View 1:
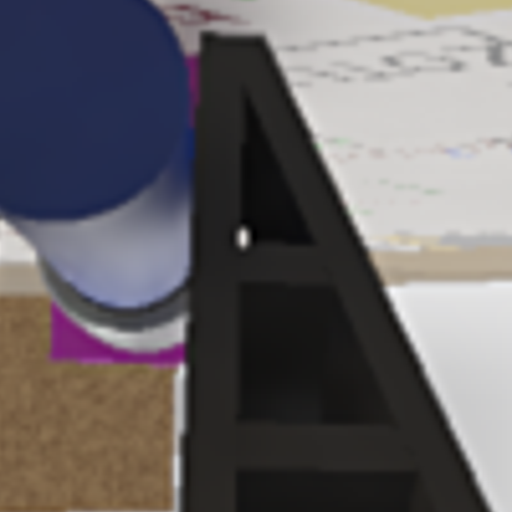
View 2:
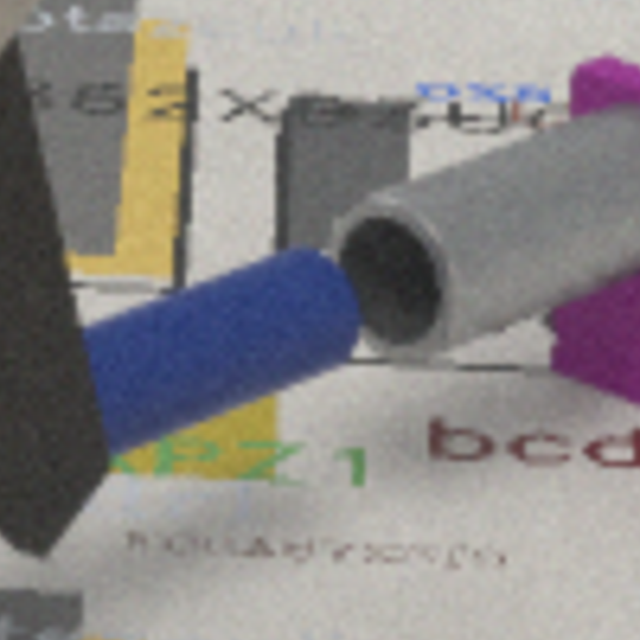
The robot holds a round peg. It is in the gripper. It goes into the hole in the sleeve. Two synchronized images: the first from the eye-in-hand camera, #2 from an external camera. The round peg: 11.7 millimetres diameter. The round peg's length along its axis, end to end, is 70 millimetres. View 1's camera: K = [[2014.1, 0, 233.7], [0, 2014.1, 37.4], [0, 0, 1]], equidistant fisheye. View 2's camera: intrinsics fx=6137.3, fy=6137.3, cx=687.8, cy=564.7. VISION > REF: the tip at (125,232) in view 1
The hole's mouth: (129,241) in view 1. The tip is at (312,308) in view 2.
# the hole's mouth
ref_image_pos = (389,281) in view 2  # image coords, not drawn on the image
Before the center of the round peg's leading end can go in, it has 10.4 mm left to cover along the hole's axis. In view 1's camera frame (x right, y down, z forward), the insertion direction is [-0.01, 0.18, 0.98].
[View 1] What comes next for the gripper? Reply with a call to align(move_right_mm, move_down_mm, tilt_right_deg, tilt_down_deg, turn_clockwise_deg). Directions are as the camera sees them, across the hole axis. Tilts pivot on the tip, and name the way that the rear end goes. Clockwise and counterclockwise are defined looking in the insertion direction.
align(-0.2, -0.1, 0, 0, 0)
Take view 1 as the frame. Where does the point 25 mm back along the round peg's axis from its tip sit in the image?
(109,198)
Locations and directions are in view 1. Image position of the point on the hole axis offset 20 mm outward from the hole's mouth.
(117,219)
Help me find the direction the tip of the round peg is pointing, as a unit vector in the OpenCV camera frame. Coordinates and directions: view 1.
[-0.01, 0.18, 0.98]
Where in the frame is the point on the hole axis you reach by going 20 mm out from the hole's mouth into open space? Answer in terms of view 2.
(241,338)
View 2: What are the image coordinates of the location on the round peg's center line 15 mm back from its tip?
(198,353)
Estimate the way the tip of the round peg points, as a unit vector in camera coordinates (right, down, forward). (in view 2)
[0.62, -0.29, 0.73]
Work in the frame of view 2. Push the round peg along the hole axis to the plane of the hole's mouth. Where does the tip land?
(388,279)
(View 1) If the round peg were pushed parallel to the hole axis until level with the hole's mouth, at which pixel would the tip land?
(131,243)
